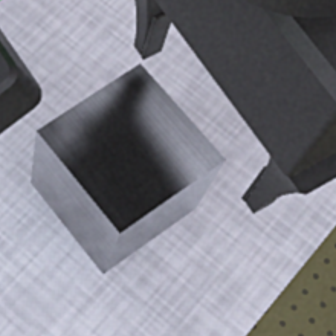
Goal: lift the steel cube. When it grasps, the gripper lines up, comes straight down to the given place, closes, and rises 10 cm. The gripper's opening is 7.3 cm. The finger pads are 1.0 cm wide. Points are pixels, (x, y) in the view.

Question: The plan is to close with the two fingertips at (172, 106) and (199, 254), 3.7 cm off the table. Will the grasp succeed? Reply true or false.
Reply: false
